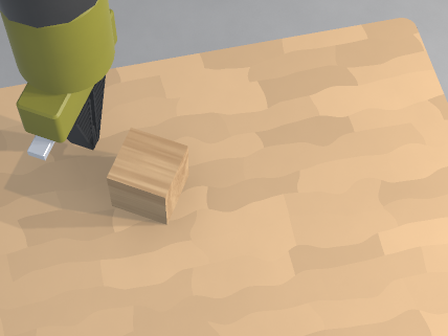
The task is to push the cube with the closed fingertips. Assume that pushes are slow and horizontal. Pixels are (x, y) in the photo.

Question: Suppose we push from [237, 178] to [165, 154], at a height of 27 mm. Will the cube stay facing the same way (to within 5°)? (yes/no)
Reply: no
